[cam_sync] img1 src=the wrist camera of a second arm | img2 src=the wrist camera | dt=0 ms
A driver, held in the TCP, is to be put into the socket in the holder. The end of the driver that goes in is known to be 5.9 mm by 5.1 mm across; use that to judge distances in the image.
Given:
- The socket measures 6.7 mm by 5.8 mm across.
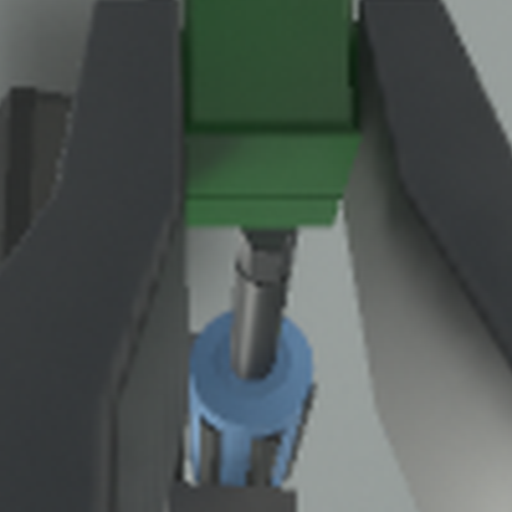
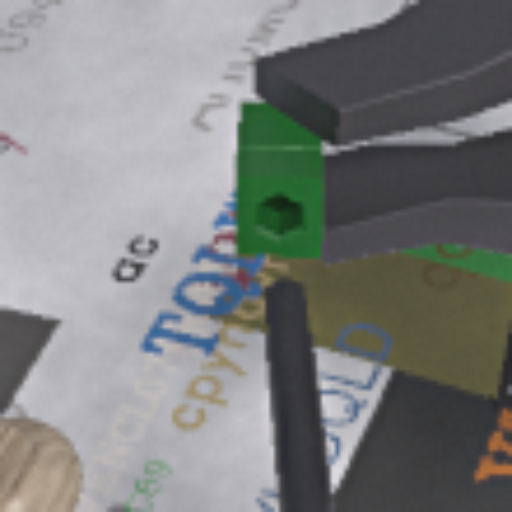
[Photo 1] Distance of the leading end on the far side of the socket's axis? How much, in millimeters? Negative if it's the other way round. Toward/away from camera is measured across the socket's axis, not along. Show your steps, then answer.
Photo 1: leading end at (268, 226), socket at (257, 162)
Photo 2: leading end at (284, 294), socket at (279, 217)
Let g be the gap along the axis, d the offset away from photo 1's camera, and s the offset to the right in photo 1
s ≈ 1.8 mm
In photo 1 it looks 5.9 mm out along the axis: 0.32 g - 0.95 d + 0.02 s = 5.9
In photo 2 it looks 9.8 mm out along the axis: 0.51 g + 0.13 d + 0.85 s = 9.8
Solving: g = 16.4 mm, d = -0.7 mm
=> -0.7
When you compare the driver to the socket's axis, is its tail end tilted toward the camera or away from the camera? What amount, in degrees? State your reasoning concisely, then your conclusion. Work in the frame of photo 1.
Leading end at (268, 226)
50 mm back along its center line: (252, 361)
If it were straight, that would be at (250, 336)
The difference has a component of 24.8 px toward the camera
At about 7.68 px/mm, that's 24.8 / 7.68 = 3.2 mm
Its tail end leans asin(3.2 / 50) = 4° that way, so its leading end points away from the camera
=> Toward, 4°
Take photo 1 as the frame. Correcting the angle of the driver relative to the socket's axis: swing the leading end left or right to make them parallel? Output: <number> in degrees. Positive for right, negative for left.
1
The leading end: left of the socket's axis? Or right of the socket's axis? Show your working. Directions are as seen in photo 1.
Leading end at (268, 226), socket at (257, 162)
Gap along the axis ≈ 16.4 mm
Pushed straight in, it lands at (277, 172)
Its miss has a component of 21.3 px right
Scale that way ≈ 11.62 px/mm
Offset = 21.3 / 11.62 = 1.8 mm
=> Right
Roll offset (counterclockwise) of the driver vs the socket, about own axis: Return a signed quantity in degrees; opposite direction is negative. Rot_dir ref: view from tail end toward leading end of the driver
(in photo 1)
5
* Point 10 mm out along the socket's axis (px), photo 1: (253, 197)
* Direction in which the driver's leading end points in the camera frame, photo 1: [0.00, -0.39, -0.92]
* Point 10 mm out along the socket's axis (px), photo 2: (278, 256)
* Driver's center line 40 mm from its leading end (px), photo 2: (306, 506)
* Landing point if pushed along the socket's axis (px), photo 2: (285, 228)
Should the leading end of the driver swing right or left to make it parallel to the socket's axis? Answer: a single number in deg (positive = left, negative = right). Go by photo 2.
-4
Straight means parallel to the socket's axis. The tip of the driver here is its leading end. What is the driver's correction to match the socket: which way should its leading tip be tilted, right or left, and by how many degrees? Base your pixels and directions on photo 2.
Right, 4 degrees
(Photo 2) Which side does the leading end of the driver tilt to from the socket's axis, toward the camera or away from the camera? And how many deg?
0°
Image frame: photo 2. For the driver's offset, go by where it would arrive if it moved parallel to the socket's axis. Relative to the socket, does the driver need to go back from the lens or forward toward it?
Forward toward the lens, 1.7 mm.
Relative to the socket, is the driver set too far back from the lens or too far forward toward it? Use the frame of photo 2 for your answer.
Too far back from the lens, 1.7 mm.
